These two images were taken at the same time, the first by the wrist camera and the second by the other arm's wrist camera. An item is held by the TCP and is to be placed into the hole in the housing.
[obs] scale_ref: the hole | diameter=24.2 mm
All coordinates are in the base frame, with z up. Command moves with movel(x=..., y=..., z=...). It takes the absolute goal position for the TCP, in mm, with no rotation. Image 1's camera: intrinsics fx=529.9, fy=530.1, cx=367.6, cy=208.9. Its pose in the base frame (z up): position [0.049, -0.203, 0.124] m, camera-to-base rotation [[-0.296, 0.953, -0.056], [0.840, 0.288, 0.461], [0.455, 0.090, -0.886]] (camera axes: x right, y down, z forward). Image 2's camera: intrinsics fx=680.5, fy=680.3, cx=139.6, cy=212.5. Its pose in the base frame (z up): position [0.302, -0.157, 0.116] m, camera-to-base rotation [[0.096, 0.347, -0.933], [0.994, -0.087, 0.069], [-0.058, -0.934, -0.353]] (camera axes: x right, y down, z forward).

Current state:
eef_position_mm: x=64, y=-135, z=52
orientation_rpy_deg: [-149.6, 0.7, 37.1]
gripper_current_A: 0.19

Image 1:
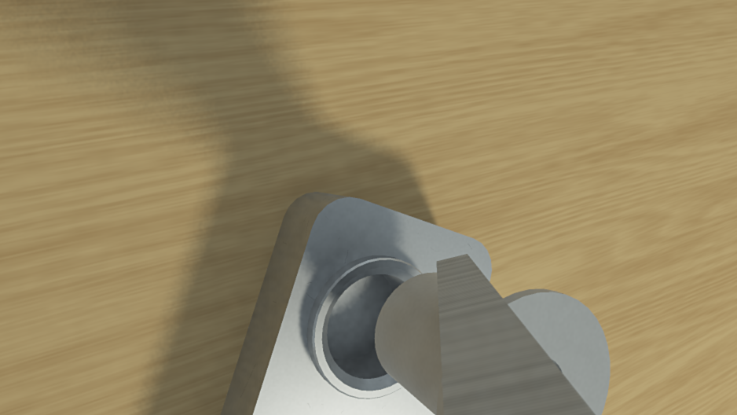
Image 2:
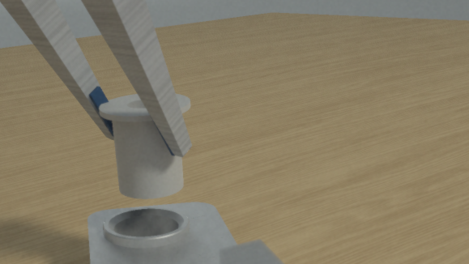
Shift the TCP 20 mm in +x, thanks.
movel(x=84, y=-135, z=52)
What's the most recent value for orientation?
[-149.6, 0.7, 37.1]
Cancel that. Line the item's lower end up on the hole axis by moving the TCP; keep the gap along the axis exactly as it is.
movel(x=68, y=-138, z=52)
